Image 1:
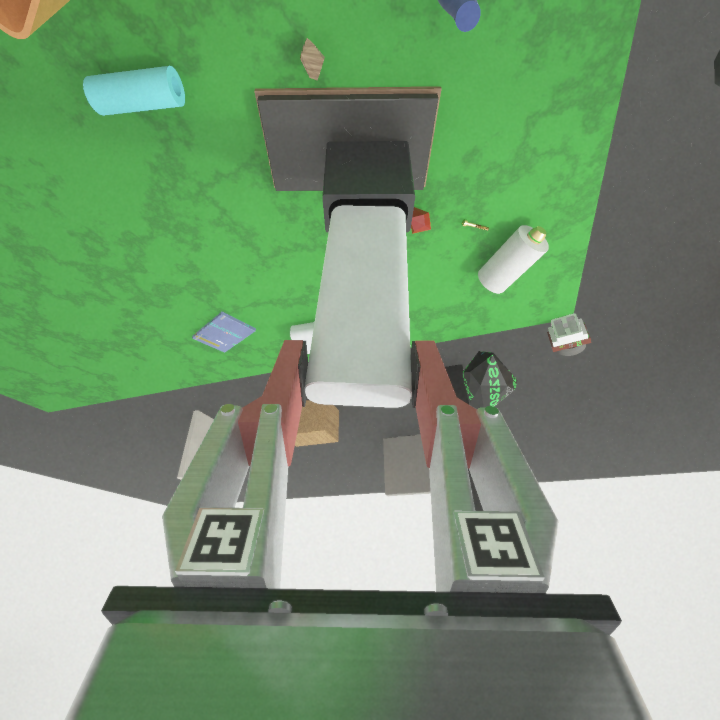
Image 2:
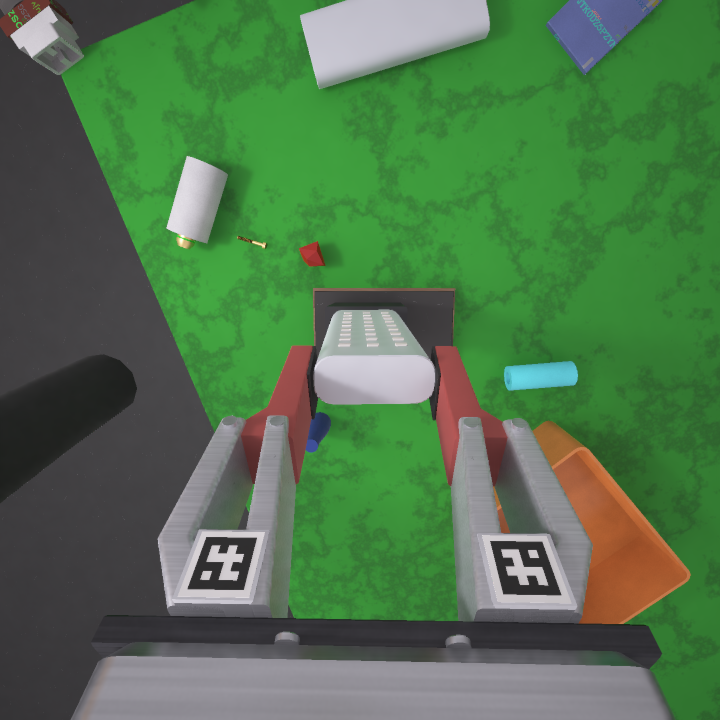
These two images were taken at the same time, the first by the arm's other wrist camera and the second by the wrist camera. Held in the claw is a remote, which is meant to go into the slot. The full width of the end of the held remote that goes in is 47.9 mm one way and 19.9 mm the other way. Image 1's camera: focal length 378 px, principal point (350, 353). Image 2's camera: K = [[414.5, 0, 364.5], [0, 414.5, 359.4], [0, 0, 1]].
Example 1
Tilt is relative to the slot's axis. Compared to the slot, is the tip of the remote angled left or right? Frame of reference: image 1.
Right.
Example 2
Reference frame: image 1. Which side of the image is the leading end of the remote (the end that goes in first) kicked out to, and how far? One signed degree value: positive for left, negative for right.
-3°
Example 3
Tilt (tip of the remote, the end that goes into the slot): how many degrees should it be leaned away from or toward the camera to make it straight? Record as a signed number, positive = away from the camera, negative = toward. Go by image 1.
-4°
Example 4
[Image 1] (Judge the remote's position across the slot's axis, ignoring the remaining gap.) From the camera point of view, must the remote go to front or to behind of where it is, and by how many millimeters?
To front, 2.6 mm
